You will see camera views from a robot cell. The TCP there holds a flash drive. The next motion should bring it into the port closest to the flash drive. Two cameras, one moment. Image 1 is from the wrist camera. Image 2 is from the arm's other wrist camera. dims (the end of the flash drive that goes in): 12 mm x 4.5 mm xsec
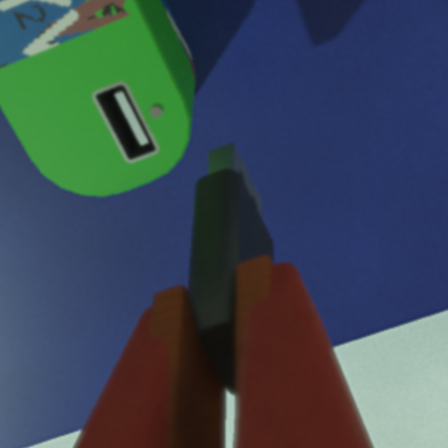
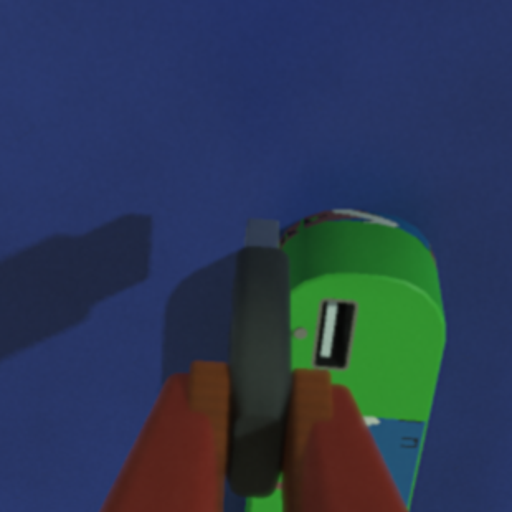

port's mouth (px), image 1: (126, 122)
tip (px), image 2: (259, 254)
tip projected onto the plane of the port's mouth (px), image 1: (235, 170)
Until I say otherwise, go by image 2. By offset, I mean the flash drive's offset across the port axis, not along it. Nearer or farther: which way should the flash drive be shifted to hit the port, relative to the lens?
Farther
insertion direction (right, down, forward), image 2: [0.01, -0.63, 0.77]
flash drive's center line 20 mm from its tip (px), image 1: (234, 243)
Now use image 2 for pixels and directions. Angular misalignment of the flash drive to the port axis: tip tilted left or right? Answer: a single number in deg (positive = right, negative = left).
-1
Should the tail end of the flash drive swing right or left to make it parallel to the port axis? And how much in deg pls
1° left
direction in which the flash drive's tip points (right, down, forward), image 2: [-0.01, -0.61, 0.80]
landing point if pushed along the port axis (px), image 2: (259, 248)
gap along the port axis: 1.8 mm
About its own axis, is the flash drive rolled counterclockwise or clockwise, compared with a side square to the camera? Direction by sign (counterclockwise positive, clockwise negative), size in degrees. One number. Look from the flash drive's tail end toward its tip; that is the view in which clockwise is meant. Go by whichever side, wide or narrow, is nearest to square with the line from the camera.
-4
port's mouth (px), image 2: (334, 335)
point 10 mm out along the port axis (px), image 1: (120, 151)
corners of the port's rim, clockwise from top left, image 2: (323, 300), (355, 303), (345, 368), (314, 365)
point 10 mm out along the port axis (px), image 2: (336, 374)
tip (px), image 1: (235, 175)
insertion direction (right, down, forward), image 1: [0.00, -0.57, 0.82]
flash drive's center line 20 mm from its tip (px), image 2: (258, 329)
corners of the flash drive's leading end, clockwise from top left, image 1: (208, 150), (233, 140), (262, 200), (237, 209)
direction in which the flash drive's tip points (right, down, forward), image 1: [-0.01, -0.61, 0.80]
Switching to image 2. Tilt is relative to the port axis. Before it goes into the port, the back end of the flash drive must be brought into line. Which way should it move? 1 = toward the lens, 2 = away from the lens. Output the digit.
2
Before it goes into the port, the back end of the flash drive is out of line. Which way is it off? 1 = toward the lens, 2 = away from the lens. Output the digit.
1
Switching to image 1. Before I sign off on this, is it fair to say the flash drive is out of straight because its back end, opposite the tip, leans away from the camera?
Yes
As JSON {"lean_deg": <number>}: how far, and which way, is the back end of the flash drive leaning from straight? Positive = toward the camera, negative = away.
{"lean_deg": -2}
